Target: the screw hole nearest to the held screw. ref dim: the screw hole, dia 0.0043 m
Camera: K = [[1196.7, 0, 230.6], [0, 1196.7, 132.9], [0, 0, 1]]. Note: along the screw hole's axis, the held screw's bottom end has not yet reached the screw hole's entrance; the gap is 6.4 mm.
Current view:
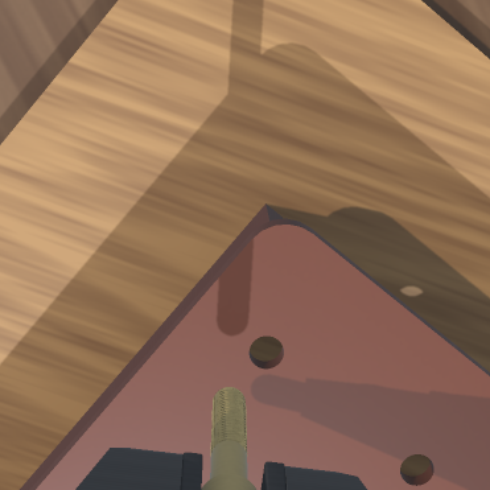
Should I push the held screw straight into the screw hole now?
Not yet. Move the held screw 5.1 mm right and 3.0 mm toward the camera. Then guide it straight in.
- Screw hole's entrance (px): (266, 352)
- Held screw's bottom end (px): (229, 401)
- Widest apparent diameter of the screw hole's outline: 35 px
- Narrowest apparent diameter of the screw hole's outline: 33 px
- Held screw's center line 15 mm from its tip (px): (228, 461)
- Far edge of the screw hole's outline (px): (268, 368)
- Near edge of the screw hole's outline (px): (264, 336)
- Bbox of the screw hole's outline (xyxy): [249, 336, 284, 368]
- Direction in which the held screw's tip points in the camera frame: [0.00, -0.20, 0.98]
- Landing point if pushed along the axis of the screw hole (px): (227, 380)
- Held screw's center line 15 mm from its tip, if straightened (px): (233, 461)
